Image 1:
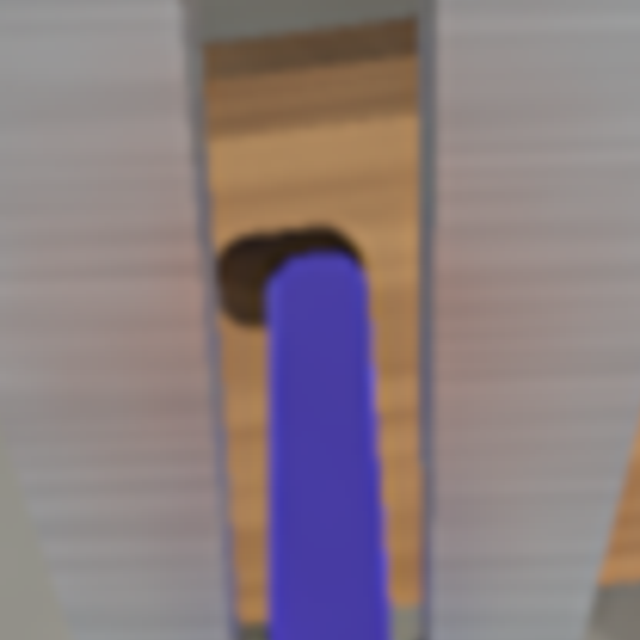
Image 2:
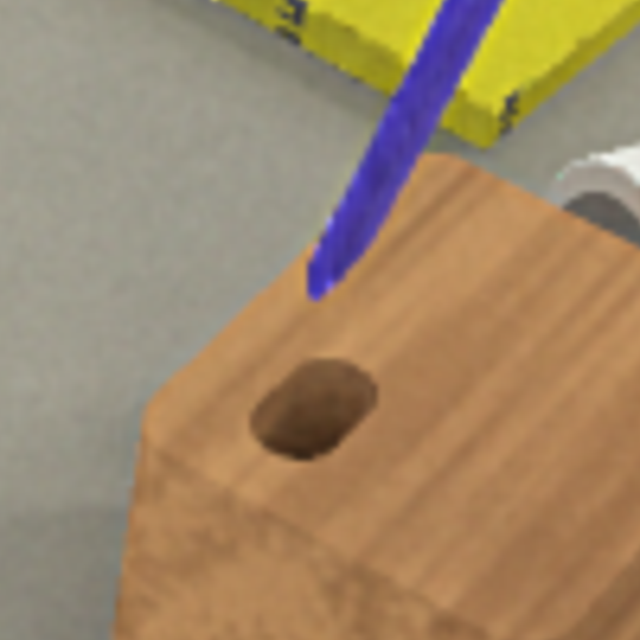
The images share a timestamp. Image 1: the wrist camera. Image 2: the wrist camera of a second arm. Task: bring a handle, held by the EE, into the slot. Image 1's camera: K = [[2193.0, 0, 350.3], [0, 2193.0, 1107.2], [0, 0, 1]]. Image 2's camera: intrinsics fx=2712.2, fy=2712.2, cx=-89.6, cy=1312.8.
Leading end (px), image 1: (317, 264)
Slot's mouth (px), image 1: (287, 278)
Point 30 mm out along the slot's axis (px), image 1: (280, 355)
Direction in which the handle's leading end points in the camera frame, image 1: [-0.03, -0.73, 0.69]
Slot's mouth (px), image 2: (314, 408)
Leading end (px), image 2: (325, 282)
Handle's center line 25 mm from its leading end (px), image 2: (430, 82)
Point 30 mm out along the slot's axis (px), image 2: (370, 141)
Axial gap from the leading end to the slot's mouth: 11.1 mm
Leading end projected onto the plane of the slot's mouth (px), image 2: (306, 374)
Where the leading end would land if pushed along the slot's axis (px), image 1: (319, 240)
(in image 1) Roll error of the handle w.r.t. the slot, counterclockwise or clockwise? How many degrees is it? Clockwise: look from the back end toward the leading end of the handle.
Clockwise, 1°
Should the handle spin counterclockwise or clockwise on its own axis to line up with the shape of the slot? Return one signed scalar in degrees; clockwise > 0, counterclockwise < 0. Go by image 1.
-1
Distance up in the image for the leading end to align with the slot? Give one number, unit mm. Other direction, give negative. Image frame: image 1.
-3.5
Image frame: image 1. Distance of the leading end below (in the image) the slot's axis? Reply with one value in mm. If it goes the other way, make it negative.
-3.5
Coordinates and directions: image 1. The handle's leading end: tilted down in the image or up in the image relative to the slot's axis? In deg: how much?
Up, 14°
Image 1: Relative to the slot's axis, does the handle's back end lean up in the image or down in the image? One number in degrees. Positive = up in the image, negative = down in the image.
-14
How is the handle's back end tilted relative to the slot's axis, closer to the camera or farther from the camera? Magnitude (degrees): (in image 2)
Closer, 6°
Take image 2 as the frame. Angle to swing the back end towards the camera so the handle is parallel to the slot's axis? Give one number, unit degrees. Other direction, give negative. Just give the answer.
-6
